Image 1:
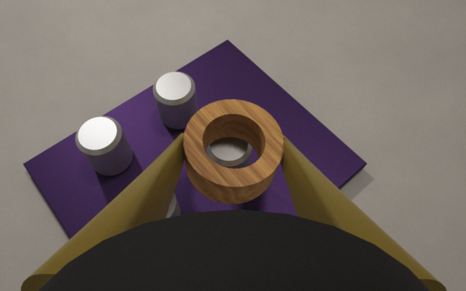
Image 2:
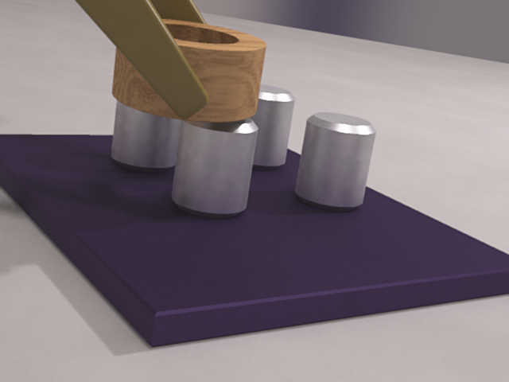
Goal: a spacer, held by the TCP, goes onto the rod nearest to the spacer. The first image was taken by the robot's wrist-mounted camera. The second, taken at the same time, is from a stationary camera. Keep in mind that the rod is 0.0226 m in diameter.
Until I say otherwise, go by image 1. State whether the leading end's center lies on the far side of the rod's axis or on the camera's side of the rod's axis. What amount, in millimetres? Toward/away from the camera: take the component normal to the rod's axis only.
camera's side, 11 mm
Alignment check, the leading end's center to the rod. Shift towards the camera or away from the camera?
away
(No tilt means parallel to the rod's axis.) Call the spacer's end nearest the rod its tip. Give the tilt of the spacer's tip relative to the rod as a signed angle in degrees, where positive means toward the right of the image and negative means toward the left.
-3.5°
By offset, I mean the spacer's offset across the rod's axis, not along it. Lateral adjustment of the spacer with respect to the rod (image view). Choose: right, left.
Left
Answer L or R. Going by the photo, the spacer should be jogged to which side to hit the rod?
L
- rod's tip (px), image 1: (228, 143)
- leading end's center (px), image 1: (230, 161)
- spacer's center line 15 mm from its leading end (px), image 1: (233, 145)
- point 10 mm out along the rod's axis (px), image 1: (229, 133)
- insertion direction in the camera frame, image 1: [-0.02, 0.48, 0.88]
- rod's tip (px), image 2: (220, 116)
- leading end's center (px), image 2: (184, 101)
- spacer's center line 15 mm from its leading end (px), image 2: (191, 50)
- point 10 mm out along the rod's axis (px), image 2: (225, 82)
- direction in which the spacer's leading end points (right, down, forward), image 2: [-0.15, 0.93, 0.33]
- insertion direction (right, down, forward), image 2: [-0.15, 0.95, 0.28]
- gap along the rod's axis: 3 mm
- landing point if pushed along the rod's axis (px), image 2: (183, 110)
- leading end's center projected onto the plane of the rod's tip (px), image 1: (230, 163)
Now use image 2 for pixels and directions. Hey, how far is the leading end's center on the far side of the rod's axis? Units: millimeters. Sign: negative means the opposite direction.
1
